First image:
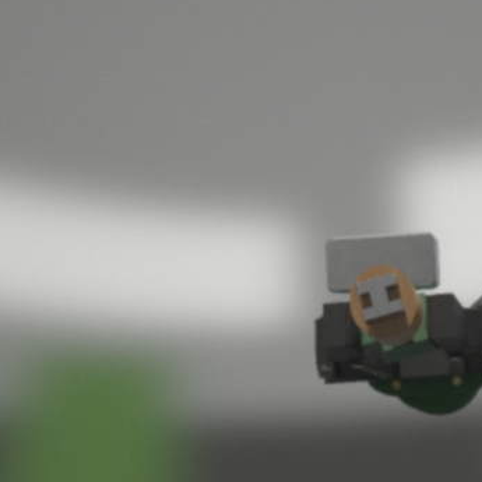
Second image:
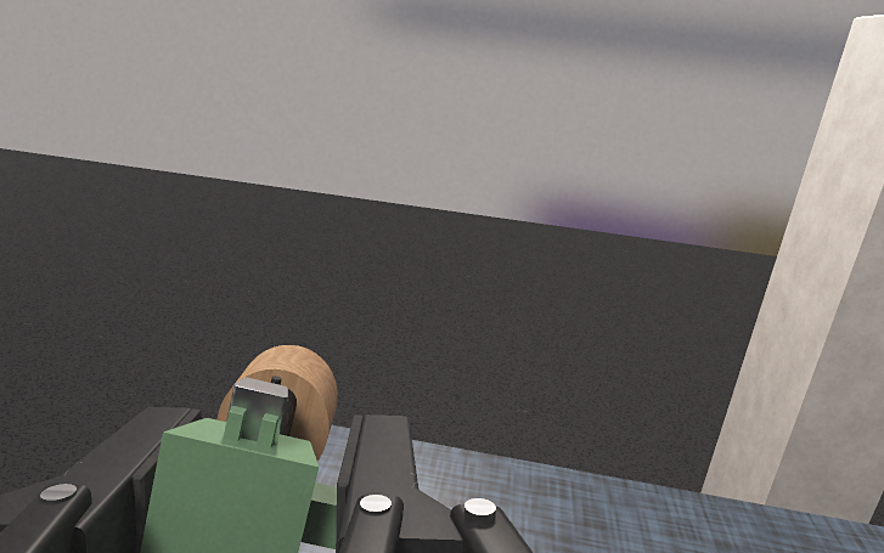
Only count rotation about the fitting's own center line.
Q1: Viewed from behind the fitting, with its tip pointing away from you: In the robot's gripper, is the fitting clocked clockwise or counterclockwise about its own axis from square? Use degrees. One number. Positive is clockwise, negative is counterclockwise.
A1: 12.1

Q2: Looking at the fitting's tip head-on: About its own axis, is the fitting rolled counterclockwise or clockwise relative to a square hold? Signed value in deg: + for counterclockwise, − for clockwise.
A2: 12.1

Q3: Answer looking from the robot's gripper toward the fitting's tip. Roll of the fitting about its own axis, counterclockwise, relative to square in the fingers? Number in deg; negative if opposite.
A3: -12.1

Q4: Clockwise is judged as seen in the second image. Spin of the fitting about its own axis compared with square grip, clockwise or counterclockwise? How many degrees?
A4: clockwise, 12.1°
